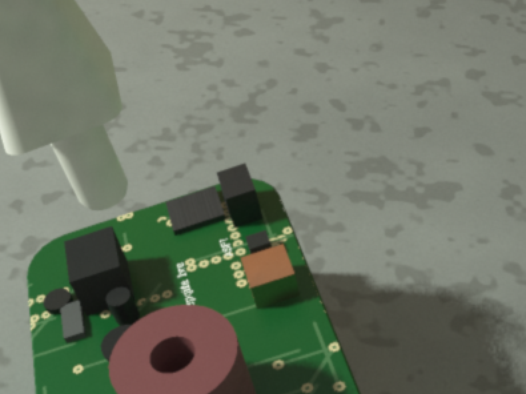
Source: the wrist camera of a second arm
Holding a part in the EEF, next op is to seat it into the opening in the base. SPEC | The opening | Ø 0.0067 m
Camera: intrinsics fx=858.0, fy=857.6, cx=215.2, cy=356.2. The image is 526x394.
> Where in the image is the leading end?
(106,196)
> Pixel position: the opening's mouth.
(172,354)
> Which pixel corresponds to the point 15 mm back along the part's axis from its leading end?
(53,84)
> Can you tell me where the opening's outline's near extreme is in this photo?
(179,370)
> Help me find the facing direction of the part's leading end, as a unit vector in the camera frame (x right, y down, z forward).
[0.28, 0.65, 0.70]
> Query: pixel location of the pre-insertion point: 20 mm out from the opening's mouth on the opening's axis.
(128,254)
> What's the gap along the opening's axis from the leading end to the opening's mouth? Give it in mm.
28.2 mm
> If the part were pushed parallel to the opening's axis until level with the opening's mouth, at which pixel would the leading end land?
(171,346)
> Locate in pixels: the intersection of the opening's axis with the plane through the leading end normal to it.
(106,204)
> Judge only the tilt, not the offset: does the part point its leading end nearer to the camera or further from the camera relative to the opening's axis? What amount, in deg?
4° nearer
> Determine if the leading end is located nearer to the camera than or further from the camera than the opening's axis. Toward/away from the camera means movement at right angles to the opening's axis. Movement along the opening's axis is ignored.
further
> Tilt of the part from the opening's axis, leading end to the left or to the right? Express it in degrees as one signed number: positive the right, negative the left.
1
